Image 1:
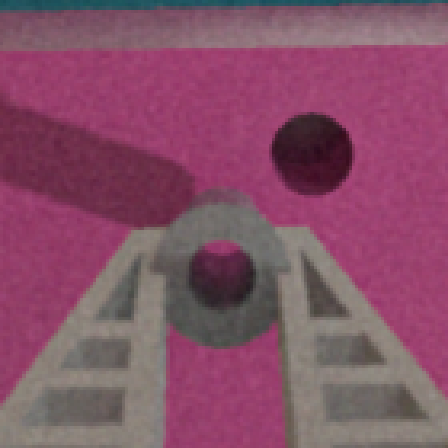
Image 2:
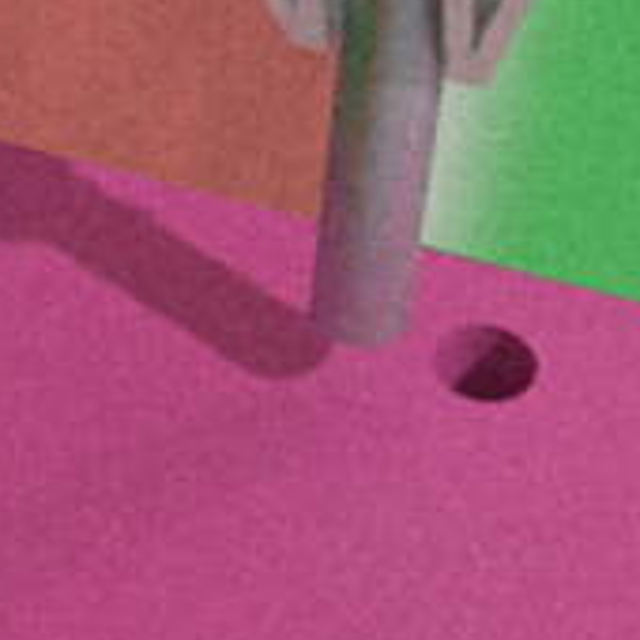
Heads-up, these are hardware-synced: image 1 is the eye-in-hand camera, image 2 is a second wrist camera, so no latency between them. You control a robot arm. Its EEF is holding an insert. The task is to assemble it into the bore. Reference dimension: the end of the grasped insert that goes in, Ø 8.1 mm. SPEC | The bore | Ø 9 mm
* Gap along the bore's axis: 7.2 mm
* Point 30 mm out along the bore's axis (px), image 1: (336, 227)
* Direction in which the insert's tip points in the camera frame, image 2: [-0.11, 0.89, 0.43]
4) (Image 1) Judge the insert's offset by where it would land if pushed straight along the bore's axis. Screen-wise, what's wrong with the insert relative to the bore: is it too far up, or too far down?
It's too far down on the screen.
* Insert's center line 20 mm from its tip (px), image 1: (221, 252)
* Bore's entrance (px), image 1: (312, 154)
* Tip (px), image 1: (221, 227)
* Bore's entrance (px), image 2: (484, 362)
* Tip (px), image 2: (358, 316)
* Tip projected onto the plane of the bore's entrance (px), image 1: (221, 209)
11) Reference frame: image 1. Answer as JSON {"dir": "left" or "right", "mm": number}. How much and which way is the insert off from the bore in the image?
{"dir": "left", "mm": 9.7}
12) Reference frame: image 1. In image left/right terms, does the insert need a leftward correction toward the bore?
No
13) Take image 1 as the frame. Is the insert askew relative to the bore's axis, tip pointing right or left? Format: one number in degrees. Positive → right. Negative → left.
0
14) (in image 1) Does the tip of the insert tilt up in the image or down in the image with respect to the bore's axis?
Down
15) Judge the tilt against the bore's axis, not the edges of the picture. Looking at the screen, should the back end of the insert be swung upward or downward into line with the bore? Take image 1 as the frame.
downward
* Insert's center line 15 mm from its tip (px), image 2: (379, 156)
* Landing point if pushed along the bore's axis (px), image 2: (352, 379)
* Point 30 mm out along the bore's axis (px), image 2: (529, 76)
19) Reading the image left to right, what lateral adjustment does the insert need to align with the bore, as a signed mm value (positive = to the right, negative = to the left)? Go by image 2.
+10.7 mm
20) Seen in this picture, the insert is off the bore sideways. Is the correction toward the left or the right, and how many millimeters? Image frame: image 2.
Toward the right, 10.7 mm
